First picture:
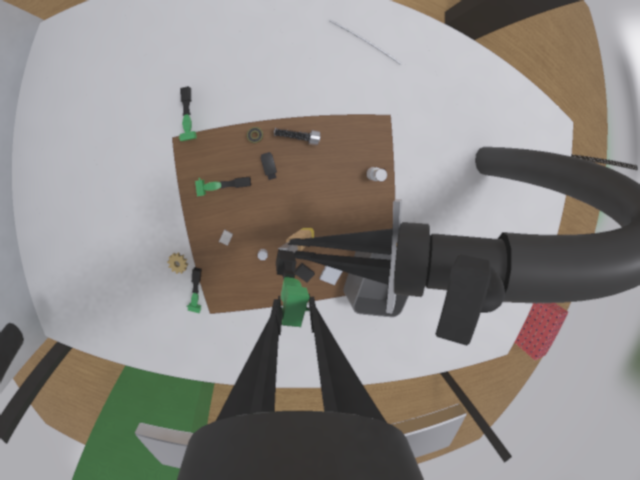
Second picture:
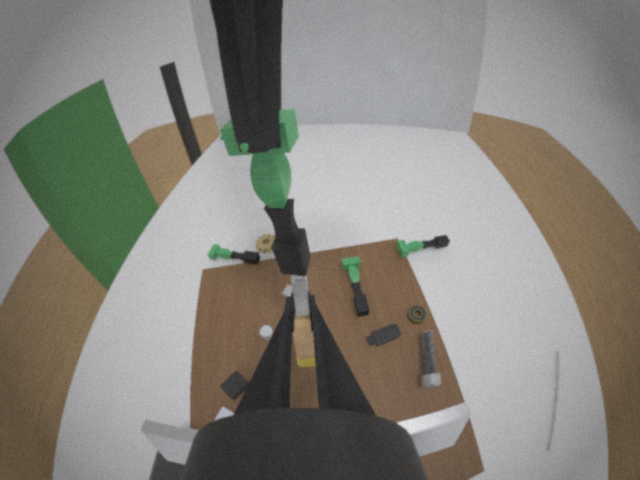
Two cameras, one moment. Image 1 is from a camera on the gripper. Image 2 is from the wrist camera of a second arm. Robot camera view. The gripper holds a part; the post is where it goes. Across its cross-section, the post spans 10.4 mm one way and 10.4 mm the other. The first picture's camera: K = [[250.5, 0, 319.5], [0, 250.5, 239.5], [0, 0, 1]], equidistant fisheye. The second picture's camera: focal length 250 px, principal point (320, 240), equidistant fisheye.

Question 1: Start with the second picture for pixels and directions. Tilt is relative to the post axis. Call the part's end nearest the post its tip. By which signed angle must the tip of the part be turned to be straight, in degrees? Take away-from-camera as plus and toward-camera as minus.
-27°
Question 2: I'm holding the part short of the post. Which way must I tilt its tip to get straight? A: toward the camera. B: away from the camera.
A
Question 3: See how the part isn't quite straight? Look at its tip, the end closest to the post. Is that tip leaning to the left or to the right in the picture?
Right
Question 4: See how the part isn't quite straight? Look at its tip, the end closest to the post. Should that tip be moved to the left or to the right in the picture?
Left
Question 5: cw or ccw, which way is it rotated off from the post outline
cw
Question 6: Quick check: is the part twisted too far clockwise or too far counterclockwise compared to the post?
clockwise
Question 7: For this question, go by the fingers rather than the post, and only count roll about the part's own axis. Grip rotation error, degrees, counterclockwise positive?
-17°
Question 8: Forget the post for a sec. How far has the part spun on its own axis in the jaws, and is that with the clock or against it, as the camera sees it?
17 degrees with the clock
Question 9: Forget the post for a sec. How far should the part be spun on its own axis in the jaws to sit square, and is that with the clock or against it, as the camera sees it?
17 degrees against the clock
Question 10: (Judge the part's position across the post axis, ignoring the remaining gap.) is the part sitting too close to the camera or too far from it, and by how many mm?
too close to the camera, 6.6 mm
